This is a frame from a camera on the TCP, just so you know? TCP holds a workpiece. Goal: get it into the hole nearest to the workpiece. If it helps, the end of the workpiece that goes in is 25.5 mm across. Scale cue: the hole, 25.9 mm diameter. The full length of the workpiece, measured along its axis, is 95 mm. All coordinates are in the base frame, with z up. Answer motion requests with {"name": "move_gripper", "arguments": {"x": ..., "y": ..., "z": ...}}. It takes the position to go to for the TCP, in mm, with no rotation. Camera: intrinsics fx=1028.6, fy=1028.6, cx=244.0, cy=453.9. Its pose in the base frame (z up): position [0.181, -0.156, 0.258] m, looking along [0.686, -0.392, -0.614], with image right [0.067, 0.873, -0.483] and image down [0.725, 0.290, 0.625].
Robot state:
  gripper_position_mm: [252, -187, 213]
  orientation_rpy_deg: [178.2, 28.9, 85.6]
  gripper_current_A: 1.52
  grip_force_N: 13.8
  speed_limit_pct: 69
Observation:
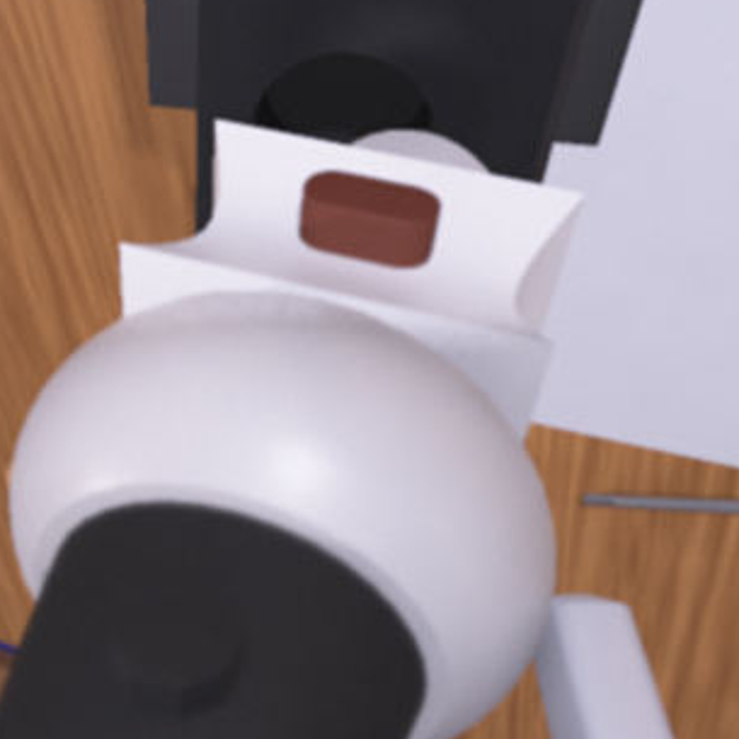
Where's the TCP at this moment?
[252, -187, 213]
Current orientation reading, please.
[178.2, 28.9, 85.6]
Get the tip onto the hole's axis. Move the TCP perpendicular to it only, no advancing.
{"name": "move_gripper", "arguments": {"x": 248, "y": -196, "z": 217}}
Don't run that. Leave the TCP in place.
{"name": "move_gripper", "arguments": {"x": 252, "y": -187, "z": 213}}
